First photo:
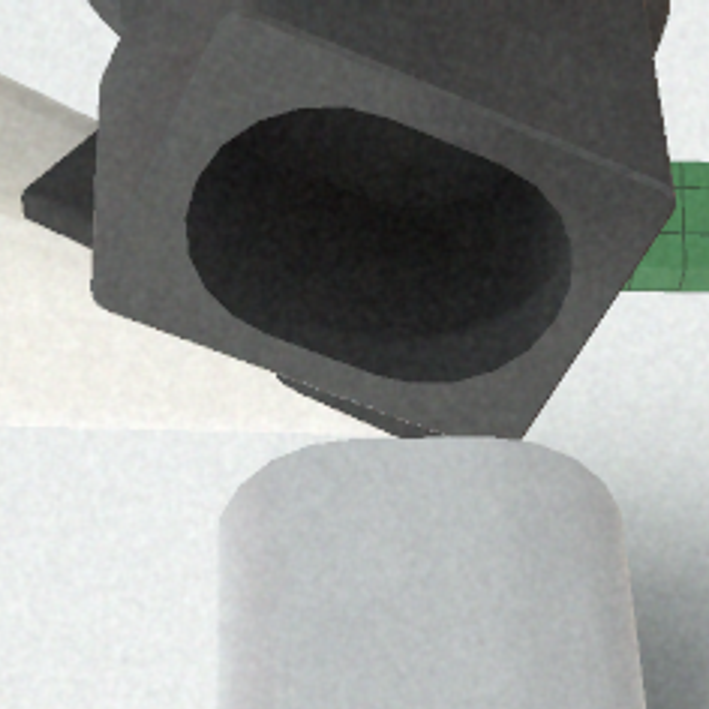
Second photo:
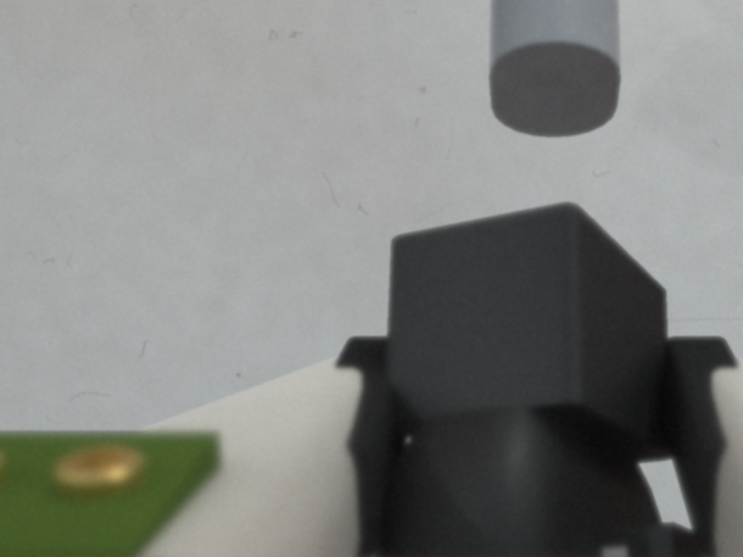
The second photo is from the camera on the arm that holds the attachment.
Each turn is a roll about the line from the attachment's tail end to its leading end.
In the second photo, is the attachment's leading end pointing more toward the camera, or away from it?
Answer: Away

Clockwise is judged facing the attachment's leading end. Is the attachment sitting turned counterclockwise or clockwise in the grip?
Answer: Clockwise

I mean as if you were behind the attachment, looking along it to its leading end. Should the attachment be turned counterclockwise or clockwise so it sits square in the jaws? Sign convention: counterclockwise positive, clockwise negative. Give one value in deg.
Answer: -25
